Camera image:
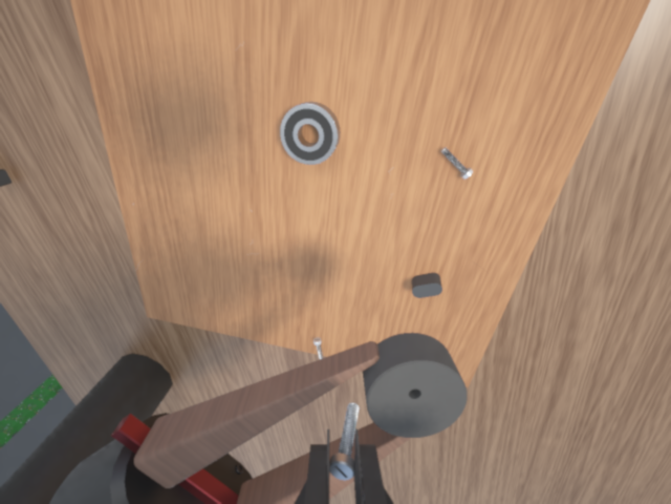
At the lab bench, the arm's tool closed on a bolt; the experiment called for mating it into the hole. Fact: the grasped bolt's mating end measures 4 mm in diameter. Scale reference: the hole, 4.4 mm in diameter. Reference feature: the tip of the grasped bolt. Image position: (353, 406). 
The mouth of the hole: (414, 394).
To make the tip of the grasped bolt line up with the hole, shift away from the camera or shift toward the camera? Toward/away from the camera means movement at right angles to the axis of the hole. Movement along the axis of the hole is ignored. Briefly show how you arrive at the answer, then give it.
Tip at (353, 406), hole at (414, 394)
Gap along the axis ≈ 0.5 mm
Pushed straight in, it lands at (353, 405)
Its miss has a component of 2.1 px away from the camera
Scale that way ≈ 2.22 px/mm
Offset = 2.1 / 2.22 = 0.9 mm
Answer: toward
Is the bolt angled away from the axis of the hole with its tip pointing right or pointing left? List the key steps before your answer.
Tip at (353, 406)
20 mm back along its center line: (343, 461)
If it were straight, that would be at (357, 462)
The difference has a component of 14.4 px left
At about 3.41 px/mm, that's 14.4 / 3.41 = 4.2 mm
Its tail end leans asin(4.2 / 20) = 12° that way, so its tip points right
Answer: right
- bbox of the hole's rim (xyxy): [408, 389, 421, 398]
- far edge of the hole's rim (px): (415, 398)
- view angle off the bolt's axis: 48°
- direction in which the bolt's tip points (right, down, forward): [0.21, -0.37, 0.90]
